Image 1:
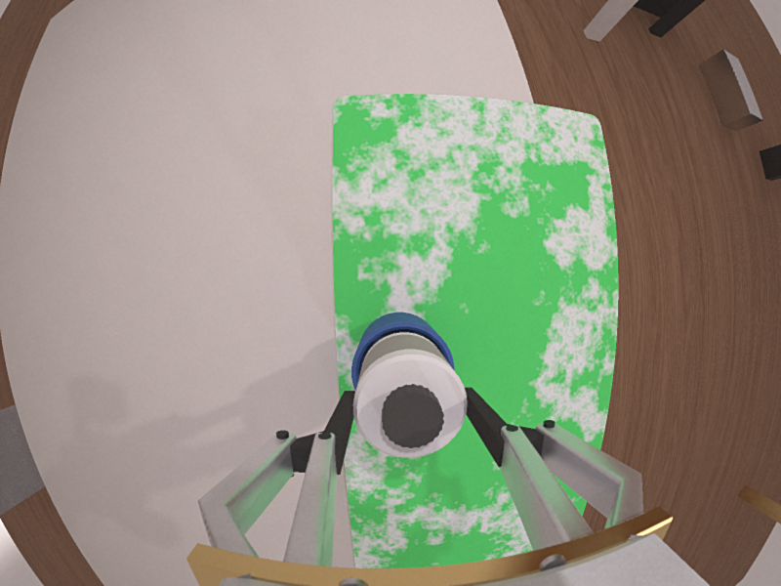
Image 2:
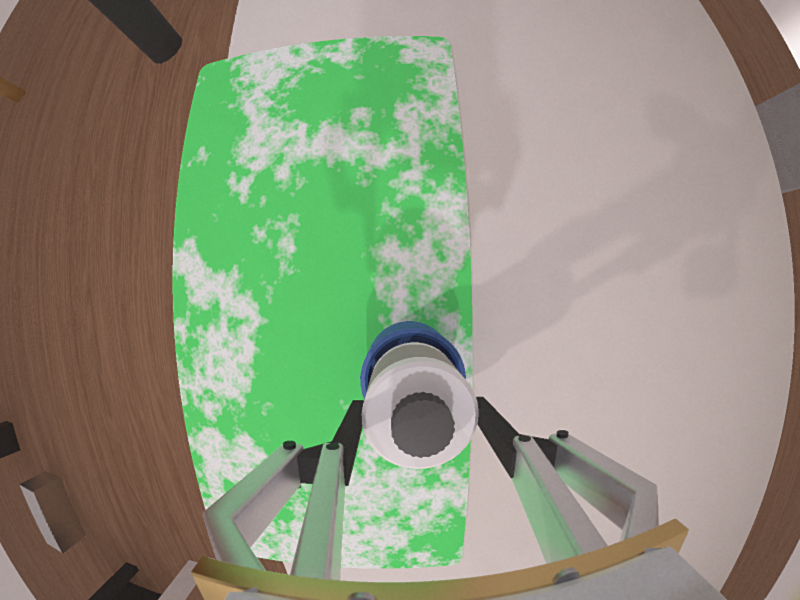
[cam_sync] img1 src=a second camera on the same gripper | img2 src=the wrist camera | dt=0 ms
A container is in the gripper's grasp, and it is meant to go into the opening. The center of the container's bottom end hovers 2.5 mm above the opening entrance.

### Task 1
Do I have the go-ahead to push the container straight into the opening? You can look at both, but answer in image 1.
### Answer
Yes. It's lined up and straight, so slide it straight in.
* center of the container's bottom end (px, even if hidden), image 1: (403, 372)
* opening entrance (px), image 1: (403, 373)
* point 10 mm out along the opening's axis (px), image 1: (404, 377)
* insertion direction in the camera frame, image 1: [0.00, -0.04, 1.00]
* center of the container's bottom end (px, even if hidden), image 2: (413, 383)
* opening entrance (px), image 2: (413, 381)
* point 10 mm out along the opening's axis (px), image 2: (414, 385)
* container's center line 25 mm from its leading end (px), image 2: (415, 395)
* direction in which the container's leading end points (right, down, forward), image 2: [0.00, 0.00, 1.00]
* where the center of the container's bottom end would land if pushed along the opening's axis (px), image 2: (413, 382)
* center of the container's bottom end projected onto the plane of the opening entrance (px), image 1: (403, 371)
